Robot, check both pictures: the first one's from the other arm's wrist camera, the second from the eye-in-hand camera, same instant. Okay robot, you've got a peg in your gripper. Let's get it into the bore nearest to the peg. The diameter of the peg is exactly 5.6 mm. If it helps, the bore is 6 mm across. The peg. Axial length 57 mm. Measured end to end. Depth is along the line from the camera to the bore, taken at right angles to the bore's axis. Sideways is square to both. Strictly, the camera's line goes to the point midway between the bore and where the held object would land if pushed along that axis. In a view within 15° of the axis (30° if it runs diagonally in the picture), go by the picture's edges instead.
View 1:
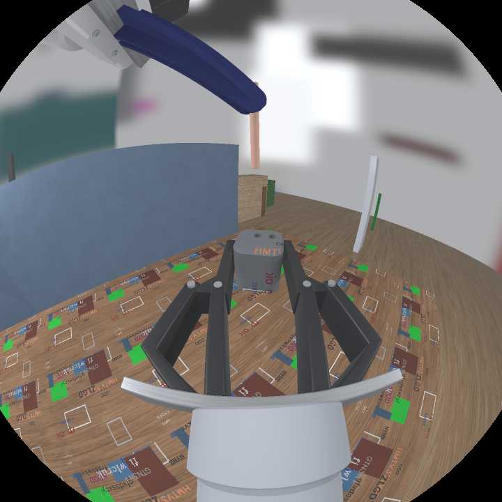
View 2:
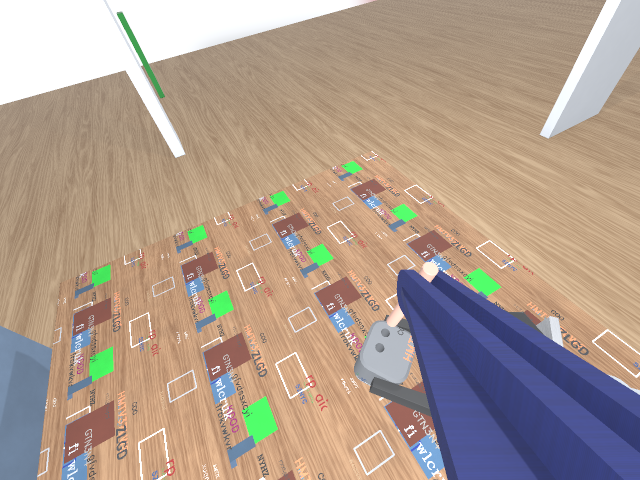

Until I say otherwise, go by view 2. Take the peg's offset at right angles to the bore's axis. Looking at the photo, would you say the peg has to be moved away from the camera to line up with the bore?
Yes
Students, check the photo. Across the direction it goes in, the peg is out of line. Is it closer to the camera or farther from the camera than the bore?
Closer
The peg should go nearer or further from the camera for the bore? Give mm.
Further, 2.6 mm.
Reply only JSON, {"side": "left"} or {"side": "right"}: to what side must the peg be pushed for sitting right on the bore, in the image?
{"side": "right"}
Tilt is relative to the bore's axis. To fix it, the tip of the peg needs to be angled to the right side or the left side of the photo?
It needs to be angled to the right side.
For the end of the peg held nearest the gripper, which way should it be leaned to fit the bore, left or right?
left
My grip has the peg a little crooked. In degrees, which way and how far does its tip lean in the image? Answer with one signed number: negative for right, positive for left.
2.2°
